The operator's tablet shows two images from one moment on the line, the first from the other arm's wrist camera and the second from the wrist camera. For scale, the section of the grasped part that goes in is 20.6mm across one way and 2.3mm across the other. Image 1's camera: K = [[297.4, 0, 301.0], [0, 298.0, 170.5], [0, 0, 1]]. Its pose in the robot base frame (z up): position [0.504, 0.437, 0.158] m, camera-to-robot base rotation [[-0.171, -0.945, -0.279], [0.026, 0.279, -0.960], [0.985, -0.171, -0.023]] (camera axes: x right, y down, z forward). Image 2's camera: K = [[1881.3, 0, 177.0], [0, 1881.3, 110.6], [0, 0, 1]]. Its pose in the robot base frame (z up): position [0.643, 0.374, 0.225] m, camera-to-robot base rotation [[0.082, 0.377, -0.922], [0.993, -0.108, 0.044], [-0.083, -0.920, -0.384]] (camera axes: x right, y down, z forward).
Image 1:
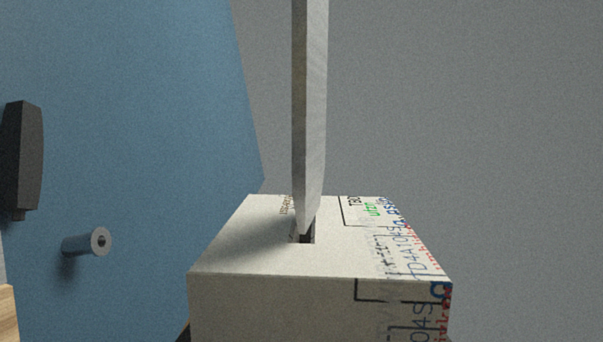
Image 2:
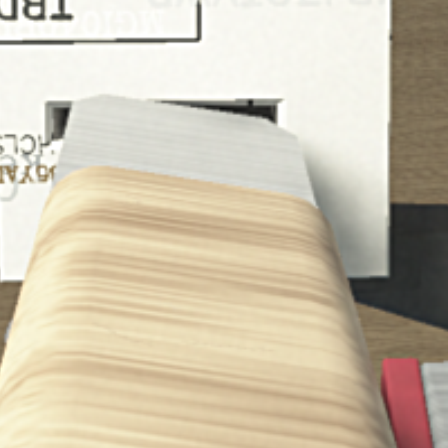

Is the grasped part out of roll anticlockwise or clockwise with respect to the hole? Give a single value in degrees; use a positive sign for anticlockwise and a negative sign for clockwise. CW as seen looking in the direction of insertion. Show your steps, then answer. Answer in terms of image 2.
Across its leading end, its midline runs from (102, 99) to (263, 124)
Matched to the hole, that would run from (101, 112) to (265, 110)
So it's rolled about 10° clockwise
Answer: -10
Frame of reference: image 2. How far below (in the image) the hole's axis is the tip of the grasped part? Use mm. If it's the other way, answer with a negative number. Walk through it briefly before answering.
Leading end at (183, 111), hole at (165, 124)
Gap along the axis ≈ 0.7 mm
Pushed straight in, it lands at (183, 110)
Its miss has a component of 14.2 px toward the top of the picture
Scale that way ≈ 10.22 px/mm
Offset = 14.2 / 10.22 = 1.4 mm
Answer: -1.4
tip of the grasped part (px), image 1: (310, 218)
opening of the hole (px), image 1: (304, 218)
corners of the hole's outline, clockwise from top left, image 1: (299, 201), (313, 202), (310, 241), (291, 241)
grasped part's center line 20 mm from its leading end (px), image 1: (311, 117)
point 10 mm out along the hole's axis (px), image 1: (304, 171)
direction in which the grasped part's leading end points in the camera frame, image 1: [-0.01, 0.98, 0.21]
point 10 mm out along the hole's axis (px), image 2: (164, 148)
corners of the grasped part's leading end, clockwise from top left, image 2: (103, 93), (264, 118), (262, 130), (101, 105)
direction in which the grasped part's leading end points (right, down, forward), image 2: [0.00, -0.21, 0.98]
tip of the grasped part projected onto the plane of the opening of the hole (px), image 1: (310, 221)
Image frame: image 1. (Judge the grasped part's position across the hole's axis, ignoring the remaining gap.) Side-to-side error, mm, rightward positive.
1.3 mm
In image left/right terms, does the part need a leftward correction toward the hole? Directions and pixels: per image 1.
Yes
